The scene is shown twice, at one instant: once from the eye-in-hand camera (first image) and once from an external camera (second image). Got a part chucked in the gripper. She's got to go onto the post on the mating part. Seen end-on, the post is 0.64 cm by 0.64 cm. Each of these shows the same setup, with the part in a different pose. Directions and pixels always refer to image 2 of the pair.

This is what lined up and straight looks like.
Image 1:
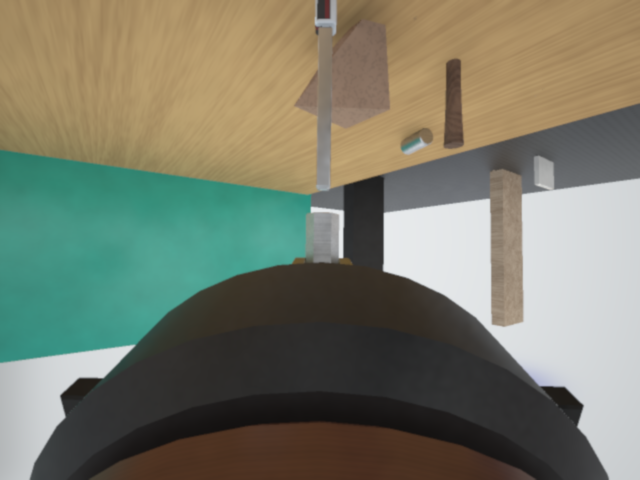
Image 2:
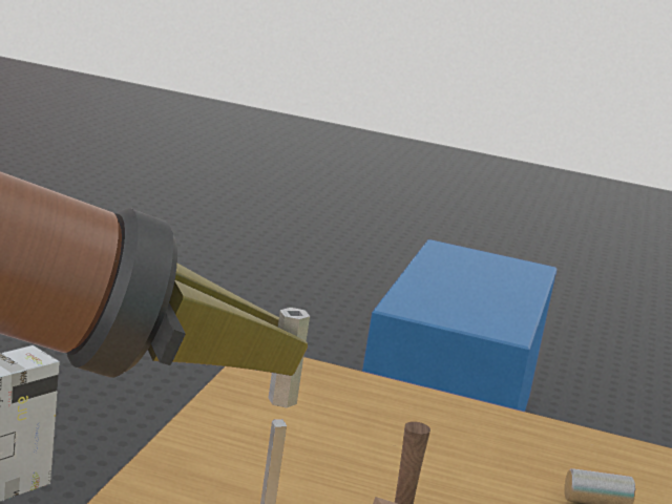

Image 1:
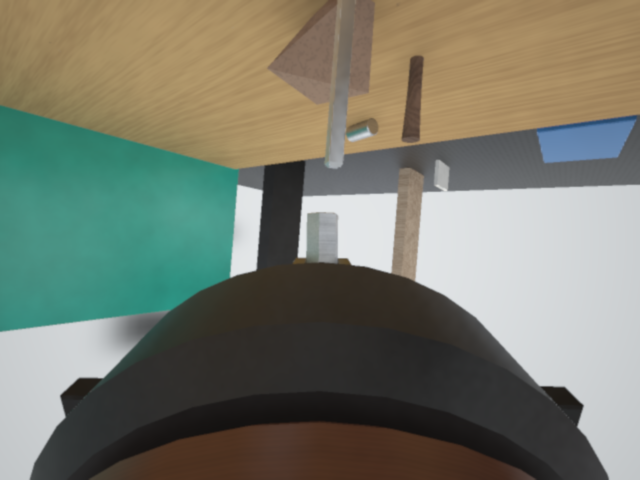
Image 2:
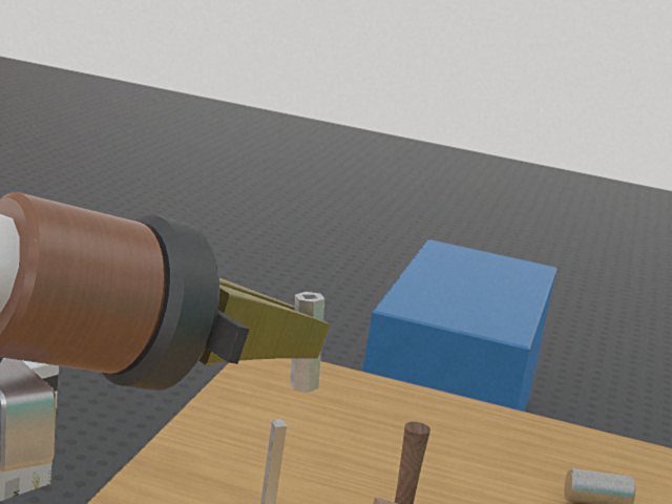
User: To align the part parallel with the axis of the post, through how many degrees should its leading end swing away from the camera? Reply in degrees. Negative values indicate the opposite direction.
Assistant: 1
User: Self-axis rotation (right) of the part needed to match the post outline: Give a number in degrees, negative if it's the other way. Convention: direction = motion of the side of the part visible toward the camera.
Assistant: 2
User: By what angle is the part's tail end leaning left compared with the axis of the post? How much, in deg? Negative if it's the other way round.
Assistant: 4
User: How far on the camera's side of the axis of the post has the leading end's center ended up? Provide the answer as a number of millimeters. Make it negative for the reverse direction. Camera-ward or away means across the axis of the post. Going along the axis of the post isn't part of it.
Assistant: -3.9
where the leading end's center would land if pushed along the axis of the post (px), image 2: (299, 420)

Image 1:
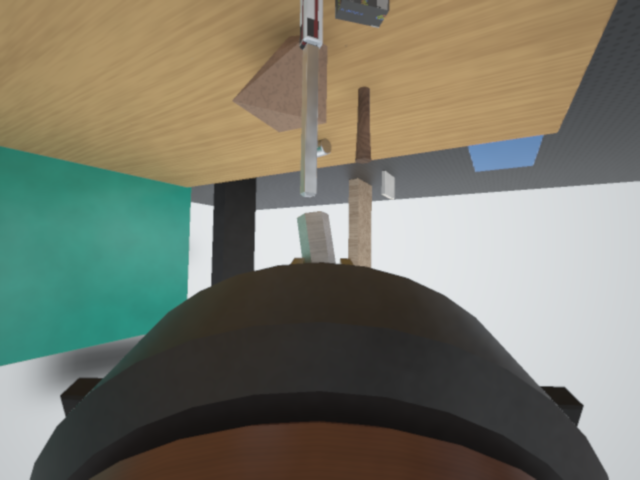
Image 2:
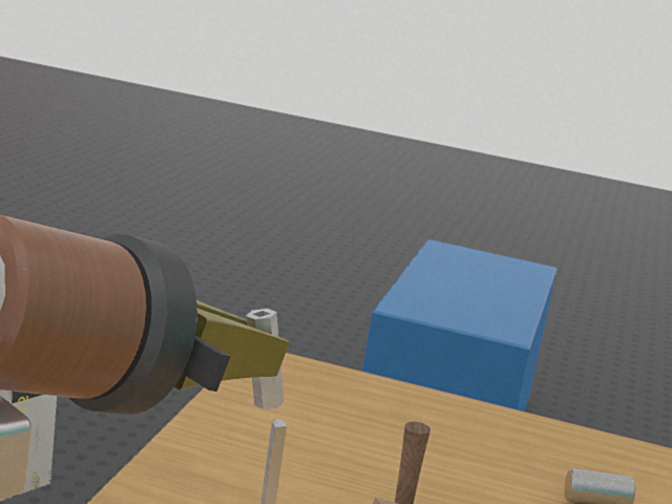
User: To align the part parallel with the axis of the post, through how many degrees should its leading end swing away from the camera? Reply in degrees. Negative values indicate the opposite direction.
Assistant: 1
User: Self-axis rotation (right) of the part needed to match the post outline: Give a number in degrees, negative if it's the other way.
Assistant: -20
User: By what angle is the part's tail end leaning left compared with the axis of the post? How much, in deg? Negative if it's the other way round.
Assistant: 12
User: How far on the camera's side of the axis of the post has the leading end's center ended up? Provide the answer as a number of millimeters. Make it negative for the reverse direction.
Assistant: 2.8
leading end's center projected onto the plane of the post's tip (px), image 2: (266, 421)

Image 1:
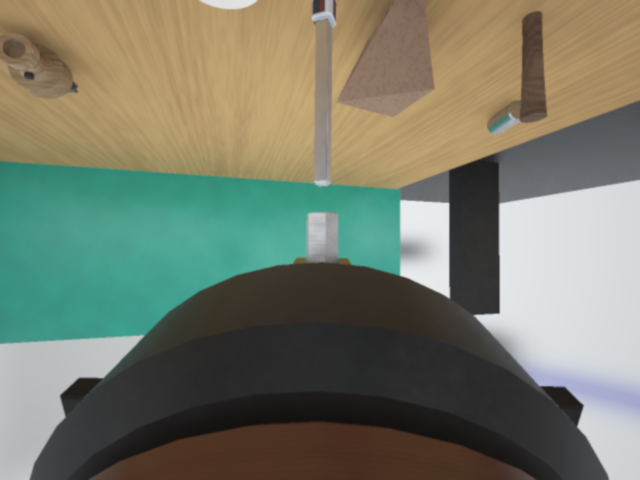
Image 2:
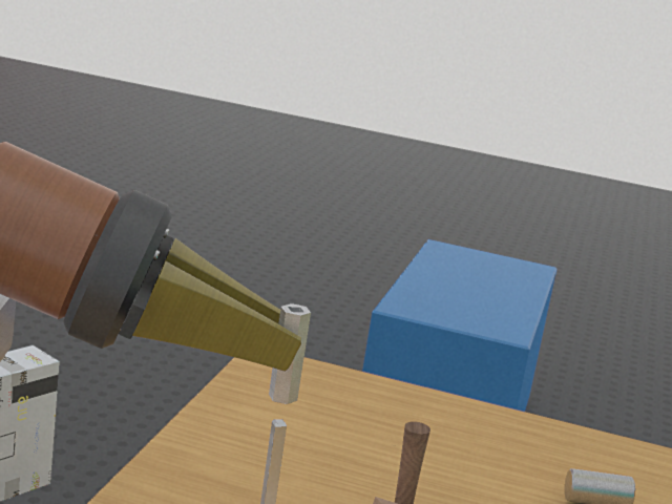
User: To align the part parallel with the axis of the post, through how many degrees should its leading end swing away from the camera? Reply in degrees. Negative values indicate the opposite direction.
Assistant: 0
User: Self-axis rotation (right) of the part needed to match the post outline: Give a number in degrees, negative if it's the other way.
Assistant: 0
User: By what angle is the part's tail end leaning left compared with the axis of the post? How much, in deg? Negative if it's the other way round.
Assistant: 0
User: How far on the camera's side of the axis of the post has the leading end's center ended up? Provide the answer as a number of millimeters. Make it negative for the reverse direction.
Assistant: 0.0
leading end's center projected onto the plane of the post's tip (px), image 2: (279, 421)
